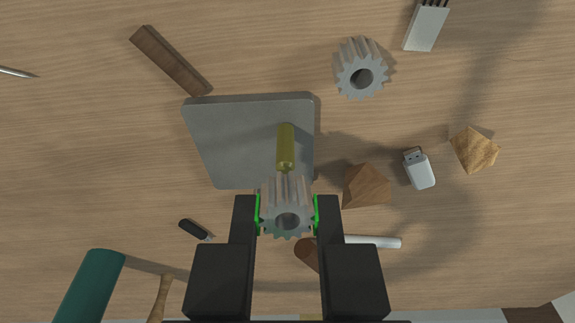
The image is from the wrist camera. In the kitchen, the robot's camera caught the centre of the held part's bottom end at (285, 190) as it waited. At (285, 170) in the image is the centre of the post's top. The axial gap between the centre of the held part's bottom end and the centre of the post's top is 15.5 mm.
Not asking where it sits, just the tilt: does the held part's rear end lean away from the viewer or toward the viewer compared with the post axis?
toward
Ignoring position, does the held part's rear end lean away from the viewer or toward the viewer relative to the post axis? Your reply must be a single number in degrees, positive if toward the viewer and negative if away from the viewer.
14
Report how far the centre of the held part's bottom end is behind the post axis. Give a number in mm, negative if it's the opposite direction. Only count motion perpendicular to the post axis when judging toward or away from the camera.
-1.2
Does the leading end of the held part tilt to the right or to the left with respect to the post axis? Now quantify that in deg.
3° left
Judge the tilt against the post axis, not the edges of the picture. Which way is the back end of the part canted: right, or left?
It's canted right.
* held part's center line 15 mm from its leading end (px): (286, 210)
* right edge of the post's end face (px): (291, 170)
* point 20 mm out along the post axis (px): (284, 198)
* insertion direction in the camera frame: [0.00, -0.75, 0.67]
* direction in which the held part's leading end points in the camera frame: [-0.05, -0.57, 0.82]
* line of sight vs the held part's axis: 41°
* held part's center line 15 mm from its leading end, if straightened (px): (285, 215)
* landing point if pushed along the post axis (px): (285, 168)
